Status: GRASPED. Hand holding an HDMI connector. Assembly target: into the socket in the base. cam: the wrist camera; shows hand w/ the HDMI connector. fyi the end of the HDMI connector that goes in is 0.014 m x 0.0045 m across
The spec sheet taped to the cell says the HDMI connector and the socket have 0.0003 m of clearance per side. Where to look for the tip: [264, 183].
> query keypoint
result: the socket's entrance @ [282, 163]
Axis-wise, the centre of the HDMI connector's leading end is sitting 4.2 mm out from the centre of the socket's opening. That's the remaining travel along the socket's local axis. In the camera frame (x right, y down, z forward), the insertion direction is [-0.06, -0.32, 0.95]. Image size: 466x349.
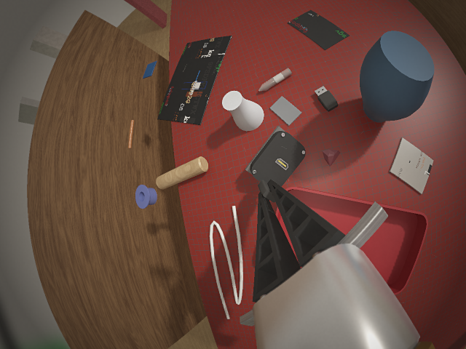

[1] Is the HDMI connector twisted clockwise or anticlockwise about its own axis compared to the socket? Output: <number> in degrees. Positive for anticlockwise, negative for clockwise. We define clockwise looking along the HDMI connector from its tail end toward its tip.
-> 1
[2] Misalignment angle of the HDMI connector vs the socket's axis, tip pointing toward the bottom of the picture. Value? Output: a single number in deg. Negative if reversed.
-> -2
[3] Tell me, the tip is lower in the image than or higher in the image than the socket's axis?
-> lower
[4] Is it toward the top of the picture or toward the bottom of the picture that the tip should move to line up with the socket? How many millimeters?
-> 20 mm up
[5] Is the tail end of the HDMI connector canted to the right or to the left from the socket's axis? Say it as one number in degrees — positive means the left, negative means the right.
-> 1
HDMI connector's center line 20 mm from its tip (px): [268, 191]
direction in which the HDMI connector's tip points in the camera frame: [-0.03, -0.36, 0.93]
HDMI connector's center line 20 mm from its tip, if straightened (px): [269, 190]
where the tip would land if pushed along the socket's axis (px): [263, 181]
